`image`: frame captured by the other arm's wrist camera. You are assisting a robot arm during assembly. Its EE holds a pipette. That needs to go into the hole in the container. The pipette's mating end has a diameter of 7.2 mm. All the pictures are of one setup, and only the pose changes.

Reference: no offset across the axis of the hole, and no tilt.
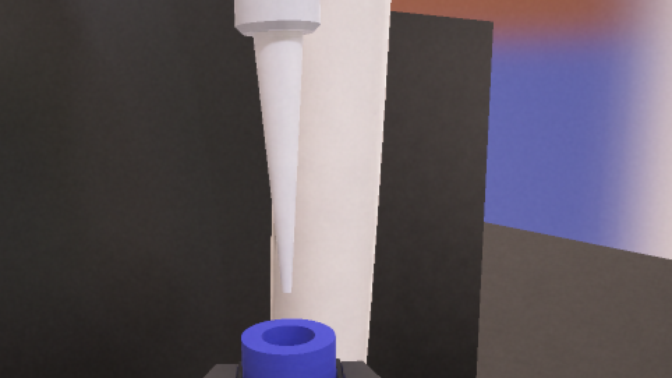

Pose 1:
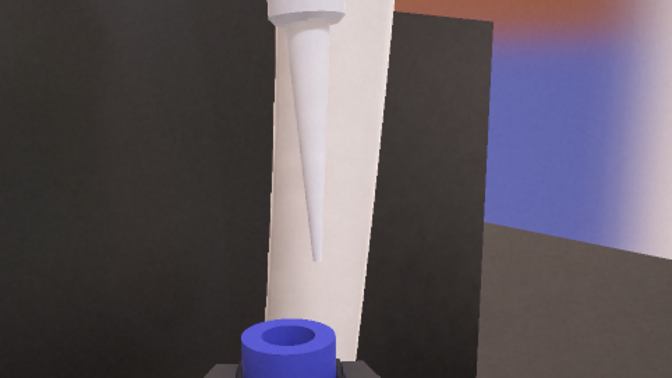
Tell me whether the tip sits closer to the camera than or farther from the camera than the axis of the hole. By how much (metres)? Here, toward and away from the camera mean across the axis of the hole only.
0.009 m farther

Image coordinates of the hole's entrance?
(288, 335)

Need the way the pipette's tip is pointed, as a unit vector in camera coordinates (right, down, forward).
[0.05, 0.99, 0.14]

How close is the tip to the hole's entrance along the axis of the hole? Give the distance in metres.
0.009 m

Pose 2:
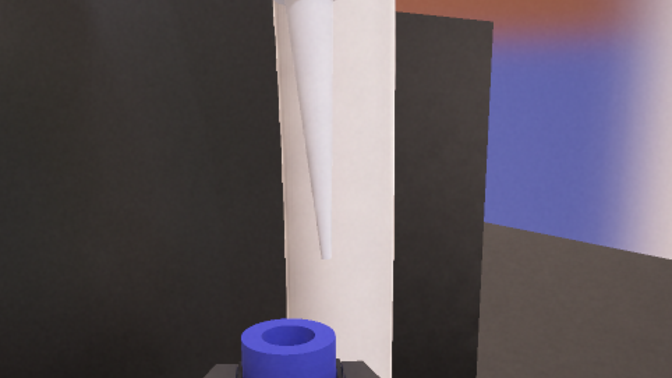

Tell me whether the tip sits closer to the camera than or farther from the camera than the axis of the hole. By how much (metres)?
0.002 m closer

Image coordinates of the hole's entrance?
(288, 335)

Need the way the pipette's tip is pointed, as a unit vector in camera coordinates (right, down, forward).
[0.07, 1.00, 0.02]

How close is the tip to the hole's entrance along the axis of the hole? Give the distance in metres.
0.013 m

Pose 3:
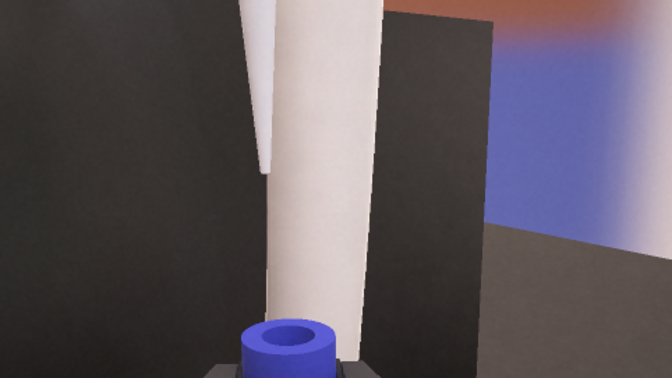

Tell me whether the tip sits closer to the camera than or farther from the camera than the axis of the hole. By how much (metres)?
0.001 m closer

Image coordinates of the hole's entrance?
(288, 335)

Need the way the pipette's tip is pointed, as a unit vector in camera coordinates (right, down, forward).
[0.04, 0.98, 0.21]

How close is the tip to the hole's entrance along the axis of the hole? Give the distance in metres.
0.025 m

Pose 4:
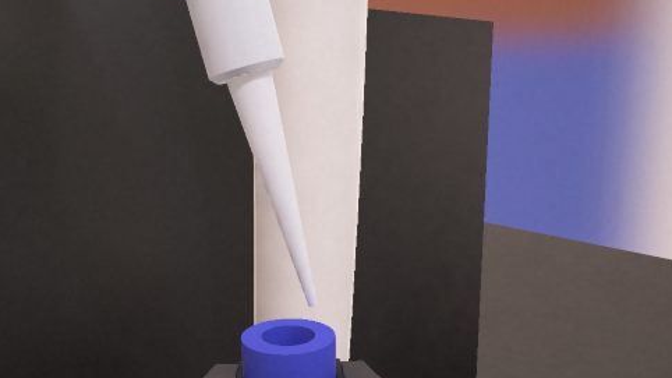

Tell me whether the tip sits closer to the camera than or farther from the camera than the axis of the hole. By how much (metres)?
0.006 m farther

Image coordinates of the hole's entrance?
(288, 335)

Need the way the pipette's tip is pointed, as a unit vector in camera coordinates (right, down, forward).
[0.27, 0.95, 0.13]

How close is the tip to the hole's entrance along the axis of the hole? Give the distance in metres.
0.003 m

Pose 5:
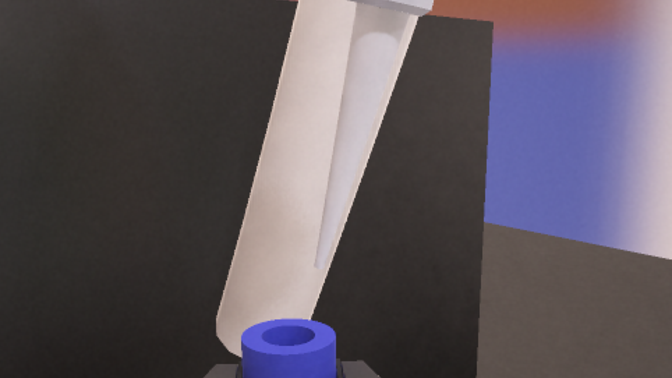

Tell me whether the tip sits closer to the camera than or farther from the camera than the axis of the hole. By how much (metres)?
0.000 m

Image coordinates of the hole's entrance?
(288, 335)

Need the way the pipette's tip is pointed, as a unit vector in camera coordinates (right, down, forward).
[-0.20, 0.93, 0.31]

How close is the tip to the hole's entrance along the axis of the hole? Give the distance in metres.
0.011 m

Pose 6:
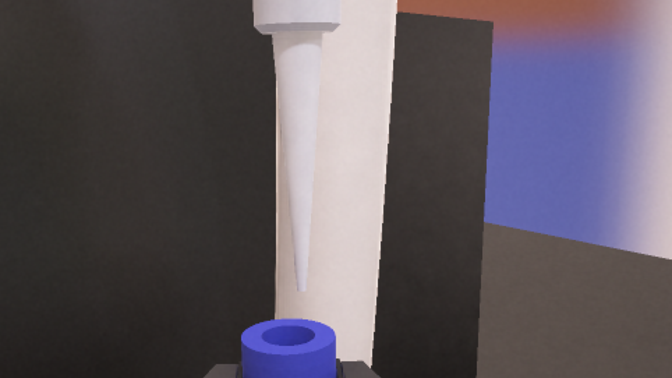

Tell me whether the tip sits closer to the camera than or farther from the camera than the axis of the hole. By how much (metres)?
0.001 m farther

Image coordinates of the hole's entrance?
(288, 335)

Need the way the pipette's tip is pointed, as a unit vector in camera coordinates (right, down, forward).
[0.02, 0.98, 0.21]

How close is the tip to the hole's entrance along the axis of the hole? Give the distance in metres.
0.007 m

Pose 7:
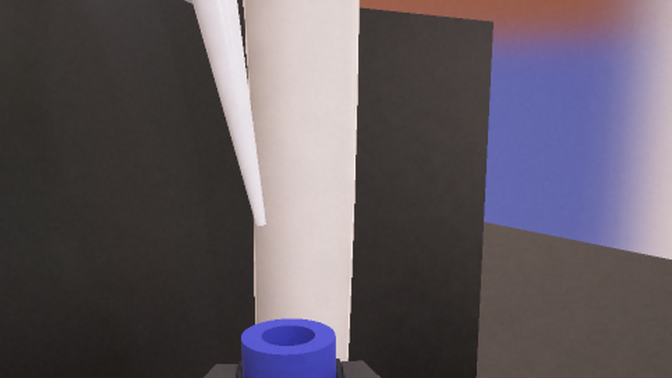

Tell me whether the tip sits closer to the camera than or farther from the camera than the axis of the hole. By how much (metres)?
0.001 m farther

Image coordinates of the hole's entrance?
(288, 335)

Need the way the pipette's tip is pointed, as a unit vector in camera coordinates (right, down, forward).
[0.21, 0.97, -0.11]

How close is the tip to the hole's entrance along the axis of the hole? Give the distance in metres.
0.017 m
